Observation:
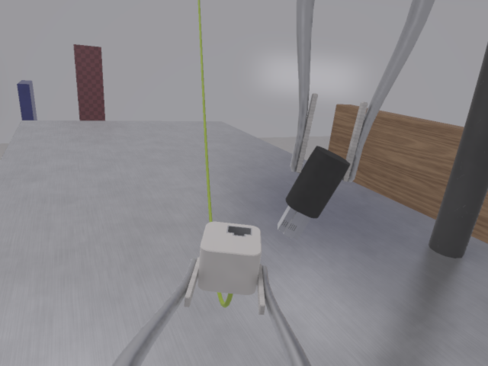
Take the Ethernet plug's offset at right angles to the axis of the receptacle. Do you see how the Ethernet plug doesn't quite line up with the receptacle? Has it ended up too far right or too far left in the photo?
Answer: It's ended up too far right.
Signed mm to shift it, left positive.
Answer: 24.9 mm
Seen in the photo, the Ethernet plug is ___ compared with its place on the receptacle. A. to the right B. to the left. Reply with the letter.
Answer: A
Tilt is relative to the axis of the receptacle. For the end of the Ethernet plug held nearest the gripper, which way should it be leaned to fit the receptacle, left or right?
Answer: left
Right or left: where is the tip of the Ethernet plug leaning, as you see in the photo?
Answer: left
